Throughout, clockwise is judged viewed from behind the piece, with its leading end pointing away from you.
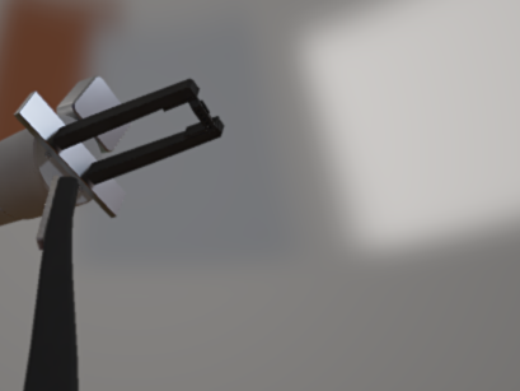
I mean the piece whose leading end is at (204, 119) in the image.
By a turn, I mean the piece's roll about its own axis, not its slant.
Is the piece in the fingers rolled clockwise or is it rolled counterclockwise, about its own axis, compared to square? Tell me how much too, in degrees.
0.0 degrees
